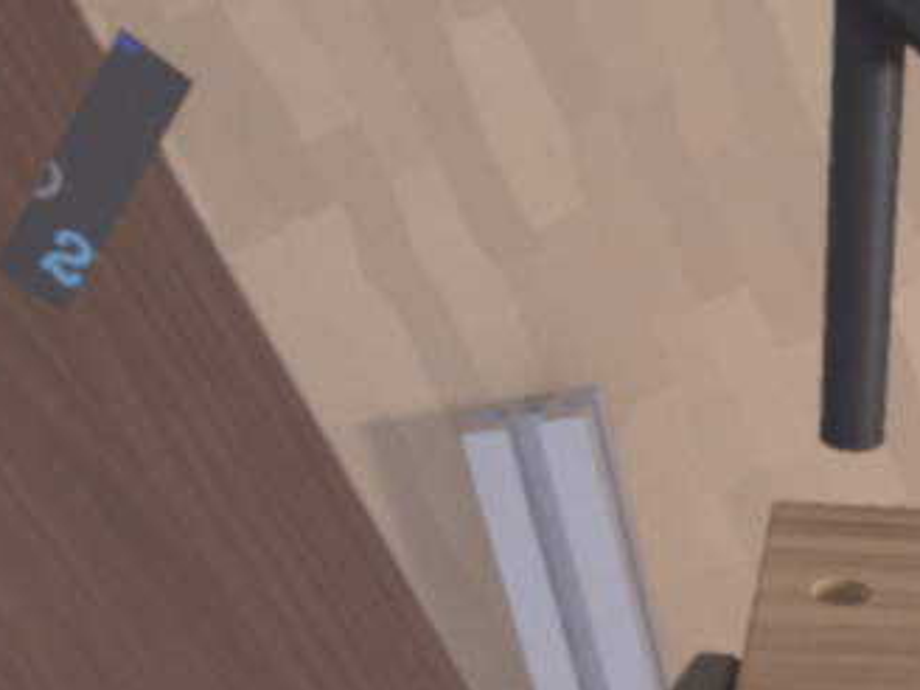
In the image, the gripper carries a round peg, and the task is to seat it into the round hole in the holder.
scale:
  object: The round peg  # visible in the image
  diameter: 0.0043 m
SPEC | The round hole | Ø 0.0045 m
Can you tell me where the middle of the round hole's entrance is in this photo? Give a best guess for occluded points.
(841, 591)

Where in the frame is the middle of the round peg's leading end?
(851, 442)

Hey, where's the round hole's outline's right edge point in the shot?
(872, 593)

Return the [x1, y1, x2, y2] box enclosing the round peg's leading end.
[819, 431, 884, 453]

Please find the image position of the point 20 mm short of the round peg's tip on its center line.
(866, 120)

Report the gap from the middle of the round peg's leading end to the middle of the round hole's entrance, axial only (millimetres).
13 mm

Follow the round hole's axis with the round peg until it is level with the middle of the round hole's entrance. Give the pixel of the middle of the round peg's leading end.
(844, 614)

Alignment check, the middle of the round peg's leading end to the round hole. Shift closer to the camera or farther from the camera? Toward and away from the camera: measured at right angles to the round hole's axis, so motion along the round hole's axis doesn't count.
farther
